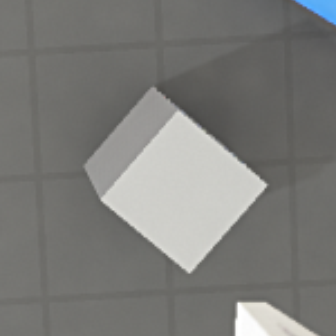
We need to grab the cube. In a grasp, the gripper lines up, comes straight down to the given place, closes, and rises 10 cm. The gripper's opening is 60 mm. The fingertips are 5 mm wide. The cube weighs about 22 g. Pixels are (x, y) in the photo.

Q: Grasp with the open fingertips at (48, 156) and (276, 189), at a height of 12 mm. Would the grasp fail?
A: No
